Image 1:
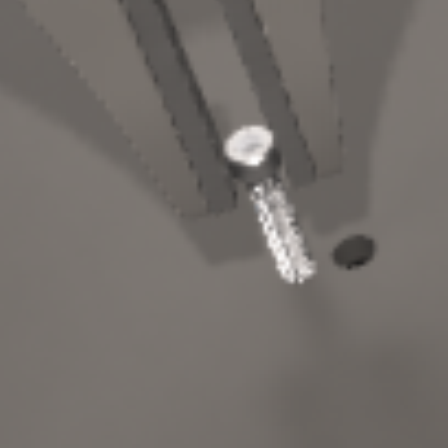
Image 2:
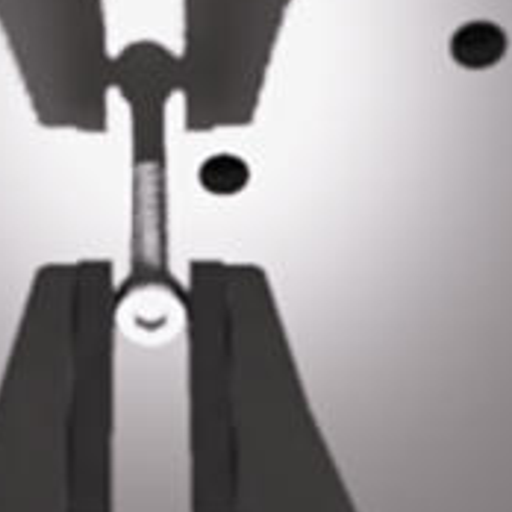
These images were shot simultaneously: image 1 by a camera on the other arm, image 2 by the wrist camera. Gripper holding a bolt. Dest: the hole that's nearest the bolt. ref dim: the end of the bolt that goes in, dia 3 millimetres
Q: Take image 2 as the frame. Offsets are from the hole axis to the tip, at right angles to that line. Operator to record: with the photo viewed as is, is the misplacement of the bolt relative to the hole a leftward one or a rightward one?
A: Leftward

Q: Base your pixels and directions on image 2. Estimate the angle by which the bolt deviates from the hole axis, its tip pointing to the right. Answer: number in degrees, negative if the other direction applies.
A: 0

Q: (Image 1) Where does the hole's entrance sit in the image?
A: (354, 252)

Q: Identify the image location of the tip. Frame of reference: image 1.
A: (299, 270)

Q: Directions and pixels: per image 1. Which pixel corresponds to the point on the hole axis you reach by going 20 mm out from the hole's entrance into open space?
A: (294, 90)

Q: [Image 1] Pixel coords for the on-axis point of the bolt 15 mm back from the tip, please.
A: (252, 151)

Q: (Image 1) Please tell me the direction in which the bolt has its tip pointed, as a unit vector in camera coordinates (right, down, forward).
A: [0.24, 0.63, 0.74]

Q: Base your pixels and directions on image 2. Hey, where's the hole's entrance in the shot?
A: (223, 174)

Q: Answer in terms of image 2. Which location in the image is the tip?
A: (150, 179)

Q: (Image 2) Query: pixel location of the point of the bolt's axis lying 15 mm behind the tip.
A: (150, 309)

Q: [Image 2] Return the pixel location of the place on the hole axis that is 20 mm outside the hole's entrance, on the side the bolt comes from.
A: (233, 352)

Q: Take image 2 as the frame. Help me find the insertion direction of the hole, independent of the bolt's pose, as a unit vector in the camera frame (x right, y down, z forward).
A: [0.02, -0.51, 0.86]

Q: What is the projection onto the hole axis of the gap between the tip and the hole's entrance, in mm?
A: 0.1 mm

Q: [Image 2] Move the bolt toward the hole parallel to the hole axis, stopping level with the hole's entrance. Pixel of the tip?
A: (150, 178)

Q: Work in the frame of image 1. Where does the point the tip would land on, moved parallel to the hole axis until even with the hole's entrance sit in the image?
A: (299, 271)

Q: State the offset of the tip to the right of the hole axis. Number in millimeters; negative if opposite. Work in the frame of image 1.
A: -5.1
